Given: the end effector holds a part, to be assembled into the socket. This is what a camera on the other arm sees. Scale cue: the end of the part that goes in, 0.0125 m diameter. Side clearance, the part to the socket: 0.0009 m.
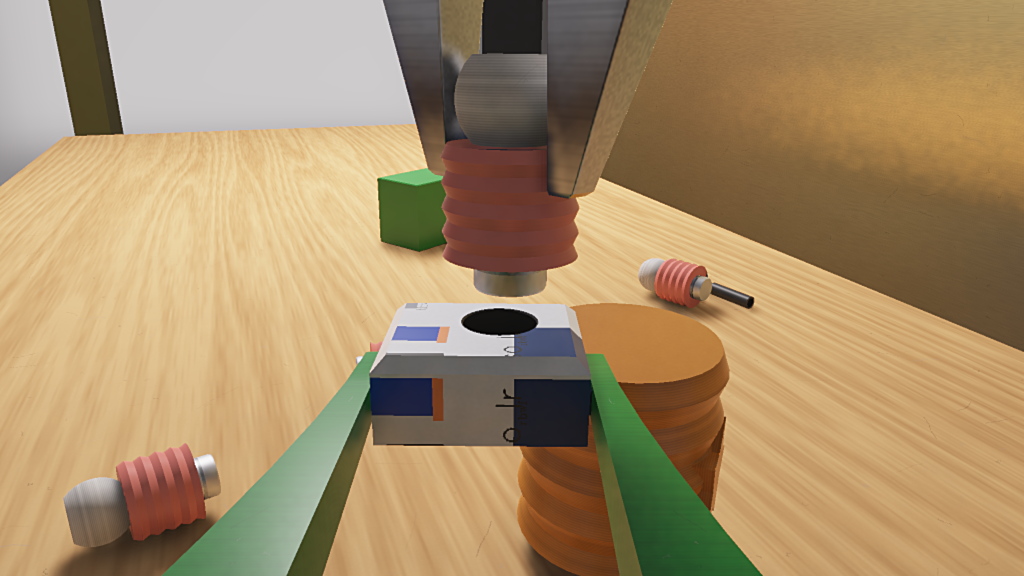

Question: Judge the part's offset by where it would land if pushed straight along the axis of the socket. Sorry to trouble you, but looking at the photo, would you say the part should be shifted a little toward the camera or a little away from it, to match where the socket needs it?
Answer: away
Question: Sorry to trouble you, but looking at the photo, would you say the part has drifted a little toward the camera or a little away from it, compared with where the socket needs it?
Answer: toward
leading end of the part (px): x=510, y=286
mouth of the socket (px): x=499, y=321
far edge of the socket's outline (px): x=500, y=308
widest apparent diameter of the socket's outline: 74 px
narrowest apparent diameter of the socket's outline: 26 px
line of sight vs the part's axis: 73°
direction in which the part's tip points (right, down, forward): [-0.01, 0.96, 0.29]
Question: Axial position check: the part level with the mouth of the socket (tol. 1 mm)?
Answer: no
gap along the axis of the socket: 11.0 mm
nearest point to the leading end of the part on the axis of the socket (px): x=500, y=266
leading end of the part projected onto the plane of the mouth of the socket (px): x=509, y=346
